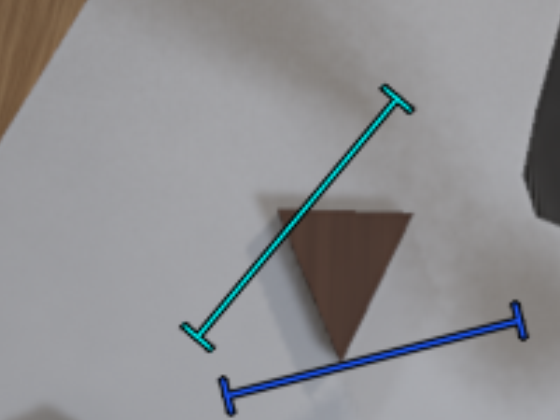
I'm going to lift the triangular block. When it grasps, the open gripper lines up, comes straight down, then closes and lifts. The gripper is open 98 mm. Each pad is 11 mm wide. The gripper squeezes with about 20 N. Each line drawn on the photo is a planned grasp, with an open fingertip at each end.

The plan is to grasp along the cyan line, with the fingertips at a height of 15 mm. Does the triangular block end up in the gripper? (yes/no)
no
